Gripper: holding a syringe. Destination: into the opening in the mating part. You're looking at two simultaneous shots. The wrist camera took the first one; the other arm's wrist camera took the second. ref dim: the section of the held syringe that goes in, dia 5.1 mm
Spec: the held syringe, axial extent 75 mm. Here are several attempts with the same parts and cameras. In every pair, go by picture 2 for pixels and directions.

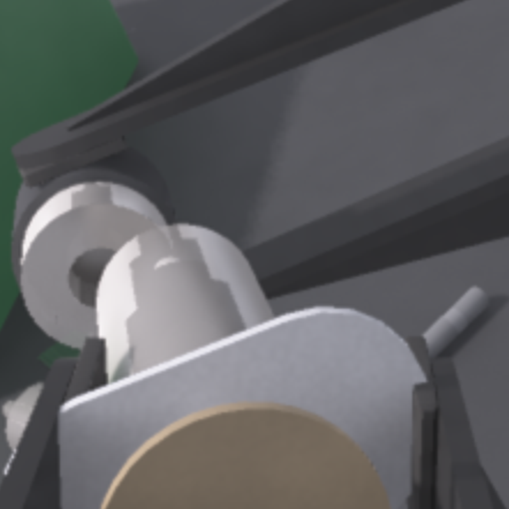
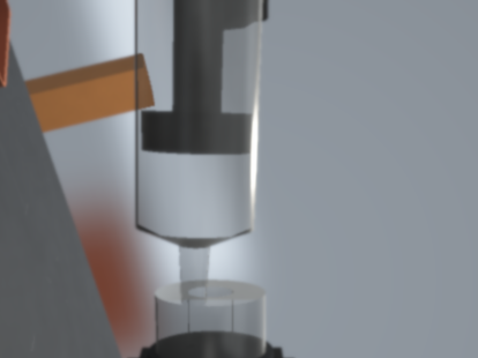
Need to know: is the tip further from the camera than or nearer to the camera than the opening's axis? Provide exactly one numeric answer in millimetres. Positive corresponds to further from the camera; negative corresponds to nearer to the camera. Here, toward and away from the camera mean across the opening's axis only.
-8
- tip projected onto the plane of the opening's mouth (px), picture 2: (193, 304)

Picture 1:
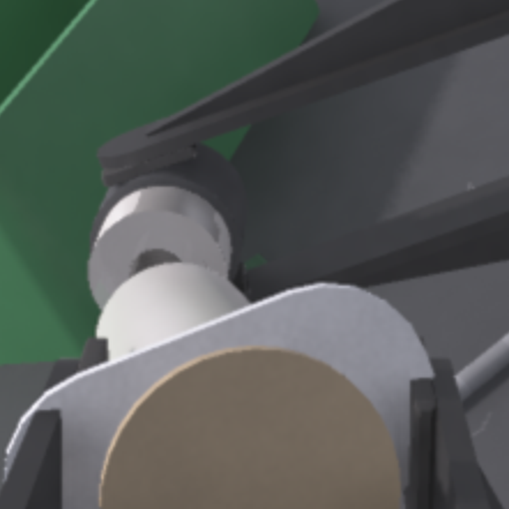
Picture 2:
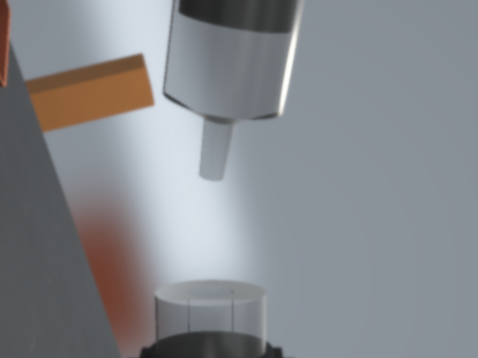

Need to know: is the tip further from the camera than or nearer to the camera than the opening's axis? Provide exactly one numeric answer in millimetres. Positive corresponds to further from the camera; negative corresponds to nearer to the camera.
-4
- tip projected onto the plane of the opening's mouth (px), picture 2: (212, 297)

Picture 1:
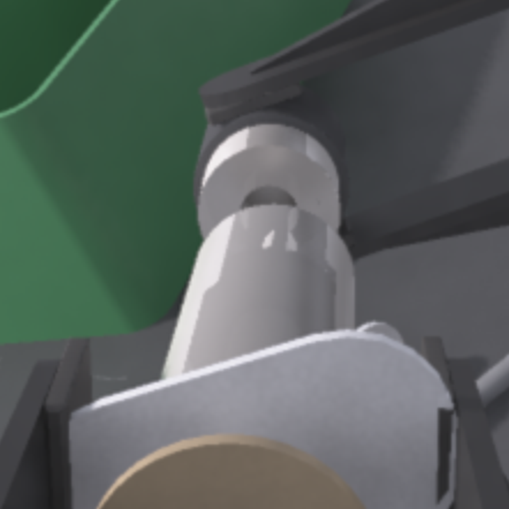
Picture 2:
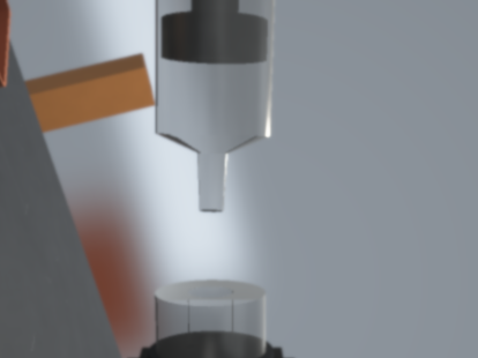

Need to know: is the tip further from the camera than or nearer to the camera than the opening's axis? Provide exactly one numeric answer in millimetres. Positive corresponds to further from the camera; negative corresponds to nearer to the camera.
-2
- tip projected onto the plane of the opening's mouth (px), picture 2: (212, 294)

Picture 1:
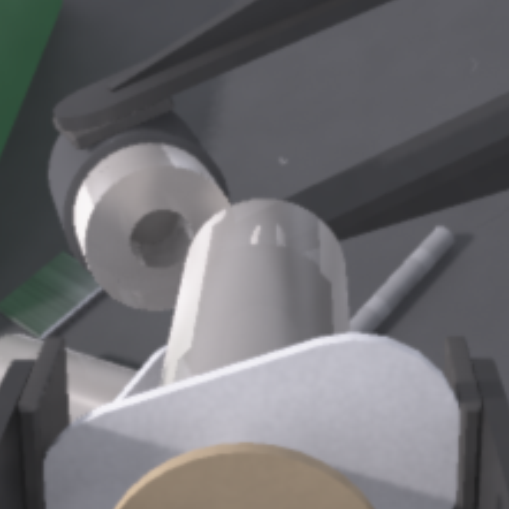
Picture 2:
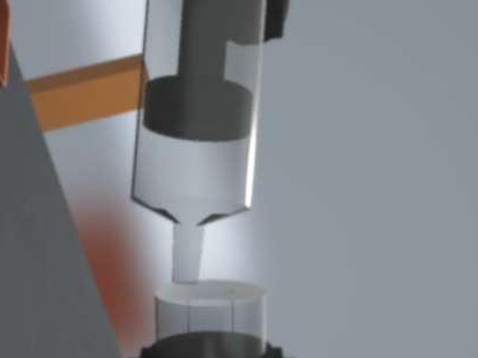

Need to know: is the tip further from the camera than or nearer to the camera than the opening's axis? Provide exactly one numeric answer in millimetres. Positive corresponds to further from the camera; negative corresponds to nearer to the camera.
-12
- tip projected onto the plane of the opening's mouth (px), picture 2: (185, 310)
